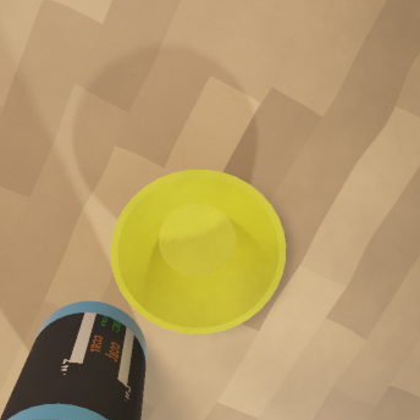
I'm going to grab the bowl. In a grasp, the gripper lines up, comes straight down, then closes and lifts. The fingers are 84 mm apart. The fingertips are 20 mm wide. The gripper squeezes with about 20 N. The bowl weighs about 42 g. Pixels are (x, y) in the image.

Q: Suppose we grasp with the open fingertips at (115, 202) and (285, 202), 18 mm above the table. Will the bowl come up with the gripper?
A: Yes.
